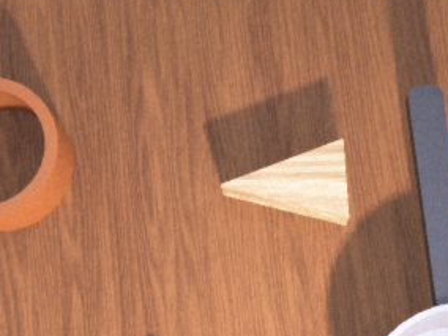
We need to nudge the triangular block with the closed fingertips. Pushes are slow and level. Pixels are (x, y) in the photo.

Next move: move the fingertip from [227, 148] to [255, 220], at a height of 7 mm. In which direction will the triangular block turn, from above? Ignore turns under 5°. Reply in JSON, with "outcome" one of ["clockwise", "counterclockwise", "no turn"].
{"outcome": "counterclockwise"}

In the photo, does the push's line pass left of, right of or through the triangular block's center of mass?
Left of it

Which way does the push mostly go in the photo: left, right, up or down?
down
